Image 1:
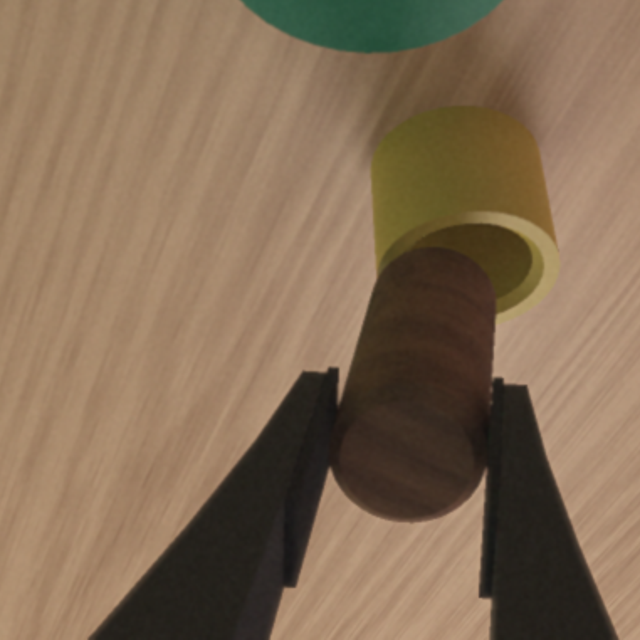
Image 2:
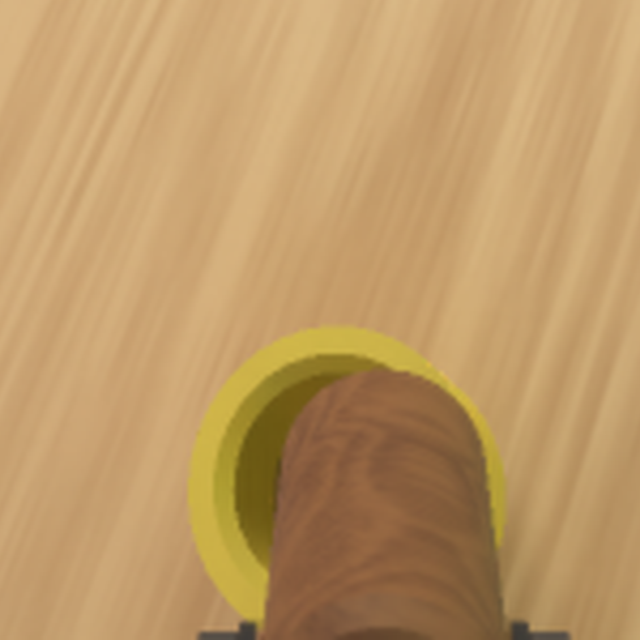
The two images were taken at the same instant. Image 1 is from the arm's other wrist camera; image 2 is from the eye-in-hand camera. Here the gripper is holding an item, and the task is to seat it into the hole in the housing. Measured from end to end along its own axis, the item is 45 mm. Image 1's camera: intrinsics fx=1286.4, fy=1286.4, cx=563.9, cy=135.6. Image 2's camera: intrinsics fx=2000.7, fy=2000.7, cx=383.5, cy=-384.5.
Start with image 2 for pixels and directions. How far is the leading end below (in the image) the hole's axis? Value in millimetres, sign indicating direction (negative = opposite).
-1.2
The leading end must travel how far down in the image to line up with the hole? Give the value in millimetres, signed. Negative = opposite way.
1.2
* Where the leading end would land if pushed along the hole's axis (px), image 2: (390, 467)
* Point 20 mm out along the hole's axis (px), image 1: (482, 382)
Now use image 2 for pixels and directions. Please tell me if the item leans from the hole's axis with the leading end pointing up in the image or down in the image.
Up
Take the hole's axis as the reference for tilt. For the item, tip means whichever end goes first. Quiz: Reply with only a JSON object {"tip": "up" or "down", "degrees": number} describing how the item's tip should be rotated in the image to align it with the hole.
{"tip": "down", "degrees": 27}
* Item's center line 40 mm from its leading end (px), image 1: (410, 438)
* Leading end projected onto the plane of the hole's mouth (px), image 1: (432, 281)
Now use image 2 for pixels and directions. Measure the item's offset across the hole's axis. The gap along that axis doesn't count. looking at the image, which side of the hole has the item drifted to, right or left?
right
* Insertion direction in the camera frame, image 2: [0.16, 0.45, 0.88]
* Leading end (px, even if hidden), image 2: (384, 464)
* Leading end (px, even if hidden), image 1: (434, 301)
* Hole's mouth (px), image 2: (332, 482)
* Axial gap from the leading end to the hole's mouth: 3.9 mm
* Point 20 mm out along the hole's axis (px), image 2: (289, 466)
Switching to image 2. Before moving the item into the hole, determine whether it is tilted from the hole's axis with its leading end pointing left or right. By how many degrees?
Left, 8 degrees
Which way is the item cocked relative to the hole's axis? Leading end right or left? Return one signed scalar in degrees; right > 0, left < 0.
-8
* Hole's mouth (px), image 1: (469, 273)
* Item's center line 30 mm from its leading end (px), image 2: (384, 628)
